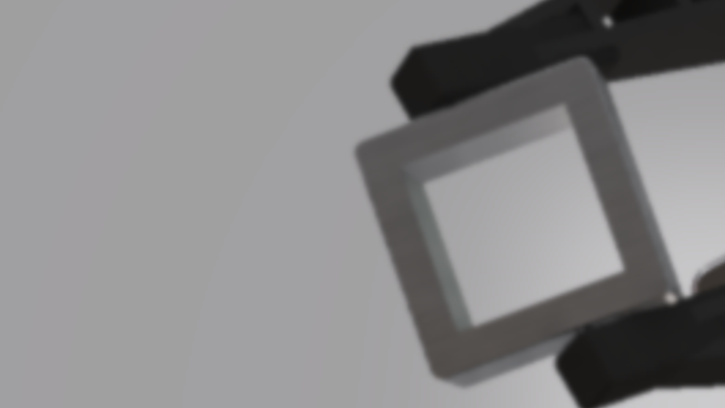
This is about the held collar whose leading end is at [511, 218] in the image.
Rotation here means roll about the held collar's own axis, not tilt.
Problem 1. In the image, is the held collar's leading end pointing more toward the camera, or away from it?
Toward
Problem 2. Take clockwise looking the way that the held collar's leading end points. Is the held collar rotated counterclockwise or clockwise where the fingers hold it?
Counterclockwise
